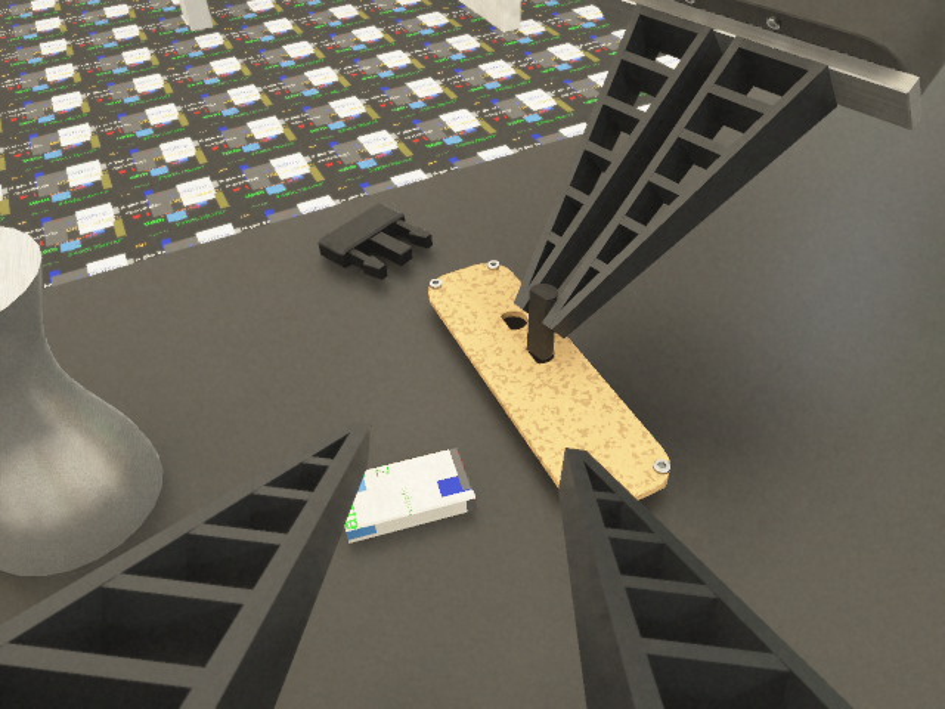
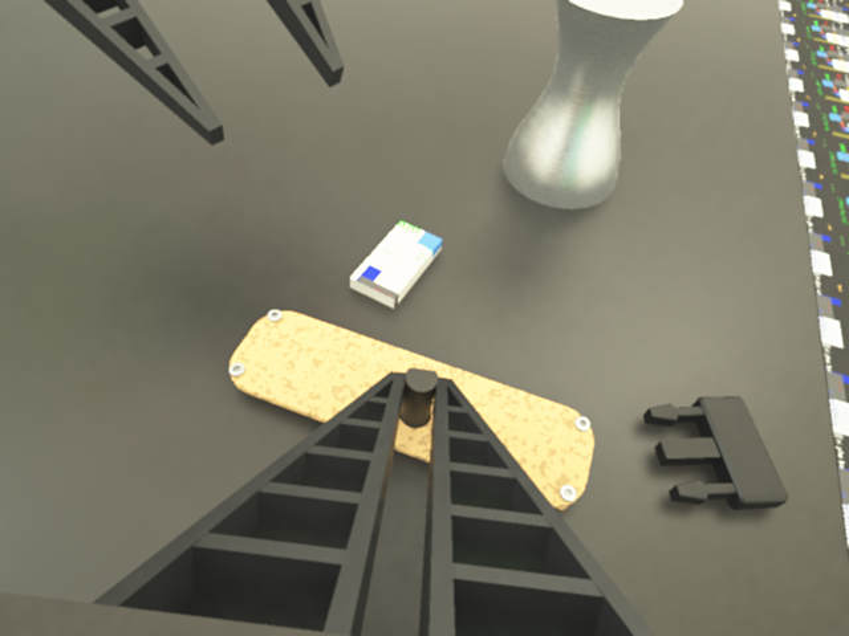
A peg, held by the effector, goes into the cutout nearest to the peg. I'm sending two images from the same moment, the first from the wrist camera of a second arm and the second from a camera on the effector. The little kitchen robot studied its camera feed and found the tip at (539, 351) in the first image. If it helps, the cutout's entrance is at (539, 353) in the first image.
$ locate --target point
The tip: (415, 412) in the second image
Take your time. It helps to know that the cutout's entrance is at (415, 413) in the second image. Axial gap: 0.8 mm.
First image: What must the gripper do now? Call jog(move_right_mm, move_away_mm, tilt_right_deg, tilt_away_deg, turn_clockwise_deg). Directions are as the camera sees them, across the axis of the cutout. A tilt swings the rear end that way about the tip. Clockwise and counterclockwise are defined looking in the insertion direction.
jog(0.0, 0.0, -2, -4, 15)
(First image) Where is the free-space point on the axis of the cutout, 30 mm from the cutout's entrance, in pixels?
(540, 290)
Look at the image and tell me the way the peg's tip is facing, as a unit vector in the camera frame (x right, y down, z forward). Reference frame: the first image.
[0.00, 0.77, 0.64]
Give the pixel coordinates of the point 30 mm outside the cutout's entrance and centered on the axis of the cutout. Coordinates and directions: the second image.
(420, 368)
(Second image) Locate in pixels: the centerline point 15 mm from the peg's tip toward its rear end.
(418, 394)
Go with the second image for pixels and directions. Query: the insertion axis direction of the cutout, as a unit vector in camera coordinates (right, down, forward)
[-0.07, 0.61, 0.79]
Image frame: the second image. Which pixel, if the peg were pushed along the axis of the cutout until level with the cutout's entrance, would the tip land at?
(415, 413)
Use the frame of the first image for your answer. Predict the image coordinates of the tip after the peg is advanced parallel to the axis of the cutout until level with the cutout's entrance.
(539, 353)
